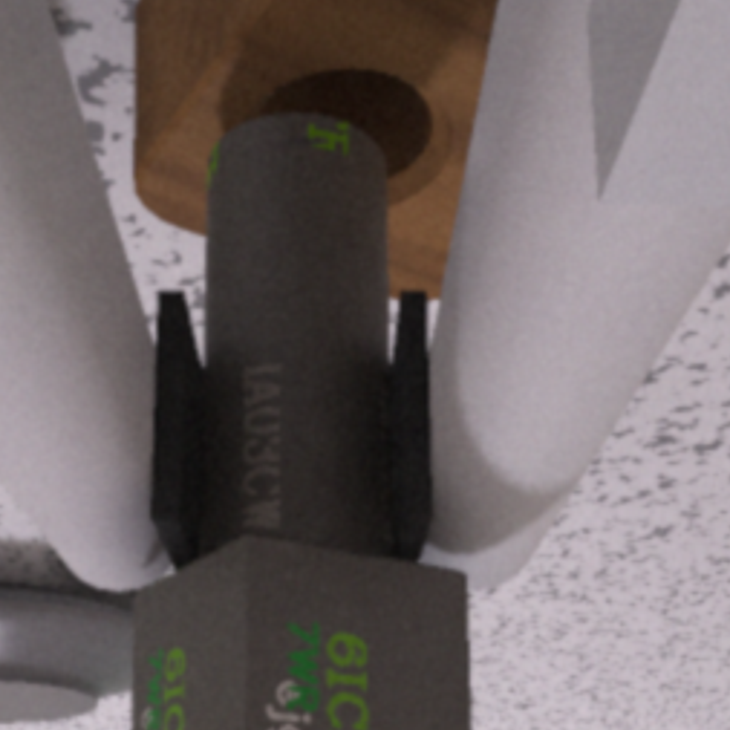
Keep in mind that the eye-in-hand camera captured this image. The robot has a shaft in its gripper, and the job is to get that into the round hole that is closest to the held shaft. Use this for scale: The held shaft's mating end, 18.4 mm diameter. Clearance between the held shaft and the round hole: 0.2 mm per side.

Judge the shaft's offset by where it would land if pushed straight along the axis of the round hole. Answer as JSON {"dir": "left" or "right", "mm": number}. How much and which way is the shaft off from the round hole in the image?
{"dir": "left", "mm": 5.0}
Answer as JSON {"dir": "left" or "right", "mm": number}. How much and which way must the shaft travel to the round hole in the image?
{"dir": "right", "mm": 5.0}
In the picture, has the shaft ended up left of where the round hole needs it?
Yes
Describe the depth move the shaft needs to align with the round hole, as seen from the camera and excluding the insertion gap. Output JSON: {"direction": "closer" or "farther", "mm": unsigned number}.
{"direction": "farther", "mm": 2.4}
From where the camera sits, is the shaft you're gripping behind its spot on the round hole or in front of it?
In front
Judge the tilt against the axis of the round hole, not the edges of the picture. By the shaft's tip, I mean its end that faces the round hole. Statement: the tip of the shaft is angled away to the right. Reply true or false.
true
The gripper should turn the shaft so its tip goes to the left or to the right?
So the tip goes to the left.
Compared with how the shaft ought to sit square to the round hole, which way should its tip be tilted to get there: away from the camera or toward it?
Away from the camera
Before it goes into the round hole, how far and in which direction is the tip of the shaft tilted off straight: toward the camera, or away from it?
2° toward the camera
